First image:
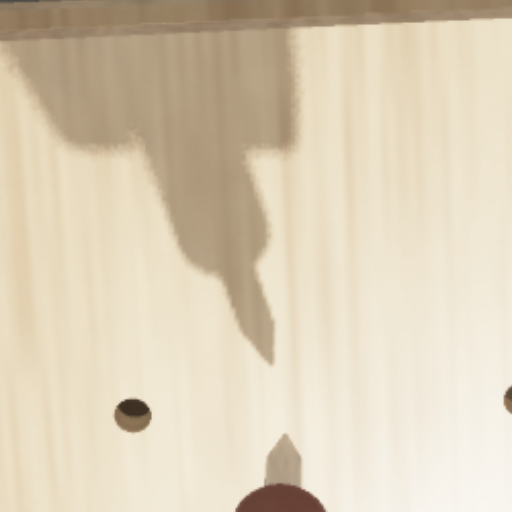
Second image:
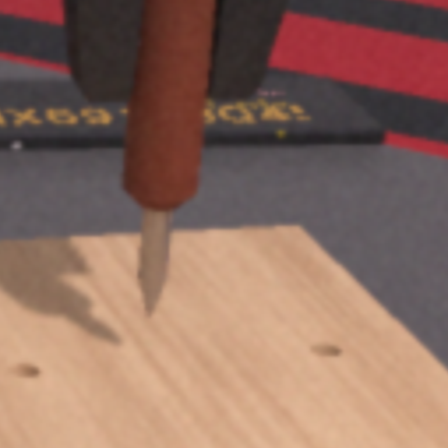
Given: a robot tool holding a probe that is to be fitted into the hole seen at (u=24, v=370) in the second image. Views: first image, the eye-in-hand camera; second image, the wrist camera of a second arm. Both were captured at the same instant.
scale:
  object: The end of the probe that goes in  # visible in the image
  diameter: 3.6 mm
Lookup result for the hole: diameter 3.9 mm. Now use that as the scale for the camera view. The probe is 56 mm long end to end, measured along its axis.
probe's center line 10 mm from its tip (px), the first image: (282, 487)
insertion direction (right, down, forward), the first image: [0.01, -0.23, 0.97]
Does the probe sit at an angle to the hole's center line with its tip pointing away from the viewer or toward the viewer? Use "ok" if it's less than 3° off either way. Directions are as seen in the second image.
ok
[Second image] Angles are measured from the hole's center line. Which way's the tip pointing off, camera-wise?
Away from the camera.
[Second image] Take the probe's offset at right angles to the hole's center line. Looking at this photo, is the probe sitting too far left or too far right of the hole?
It's sitting too far right.
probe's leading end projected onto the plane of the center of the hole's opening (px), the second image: (144, 361)
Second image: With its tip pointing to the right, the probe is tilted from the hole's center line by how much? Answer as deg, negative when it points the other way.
1
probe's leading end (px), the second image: (149, 317)
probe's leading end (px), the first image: (285, 435)
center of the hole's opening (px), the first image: (132, 415)
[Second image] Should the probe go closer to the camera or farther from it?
Closer
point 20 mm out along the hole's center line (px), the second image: (35, 219)
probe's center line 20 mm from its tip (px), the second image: (161, 167)
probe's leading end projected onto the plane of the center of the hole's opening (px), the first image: (285, 407)
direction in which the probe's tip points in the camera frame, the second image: [-0.04, 0.87, 0.49]
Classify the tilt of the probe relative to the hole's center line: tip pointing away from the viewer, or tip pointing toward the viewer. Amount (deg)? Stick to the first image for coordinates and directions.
1° toward
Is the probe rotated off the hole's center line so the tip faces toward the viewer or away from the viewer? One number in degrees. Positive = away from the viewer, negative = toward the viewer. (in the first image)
-1
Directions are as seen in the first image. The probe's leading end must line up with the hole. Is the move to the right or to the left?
left
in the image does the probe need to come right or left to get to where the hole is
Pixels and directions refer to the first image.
left
